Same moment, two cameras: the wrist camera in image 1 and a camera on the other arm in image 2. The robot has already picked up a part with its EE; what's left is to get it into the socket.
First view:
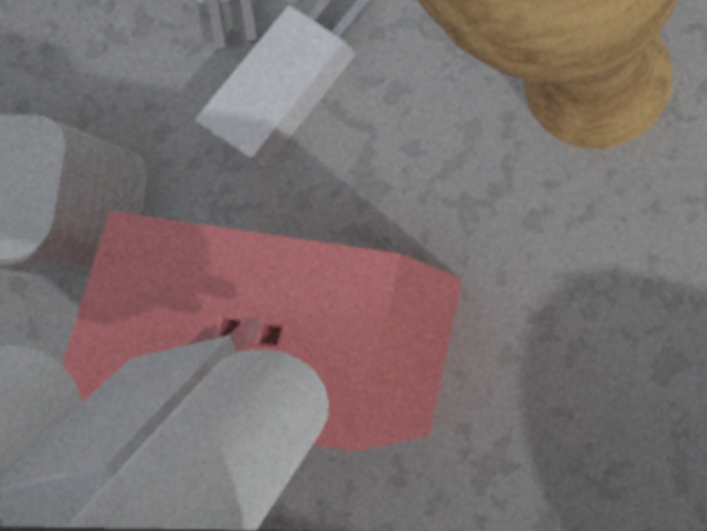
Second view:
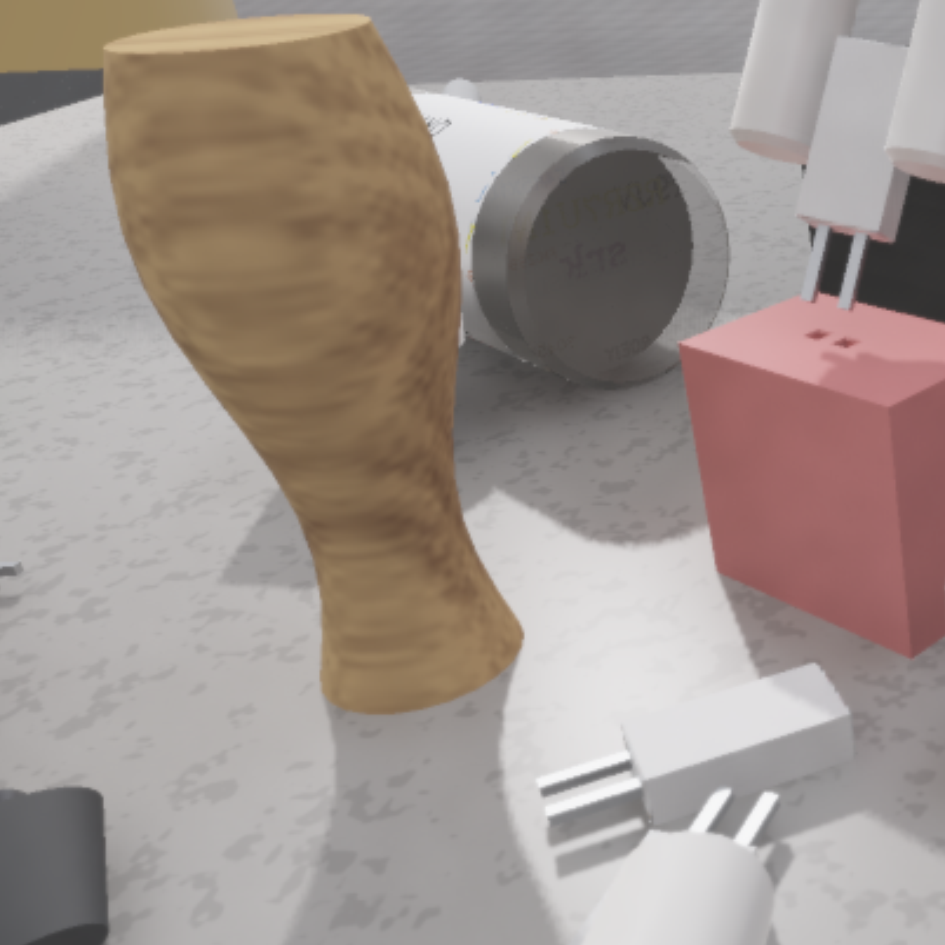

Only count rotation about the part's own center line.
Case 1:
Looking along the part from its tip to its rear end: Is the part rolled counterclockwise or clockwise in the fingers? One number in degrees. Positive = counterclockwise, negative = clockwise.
-14.7
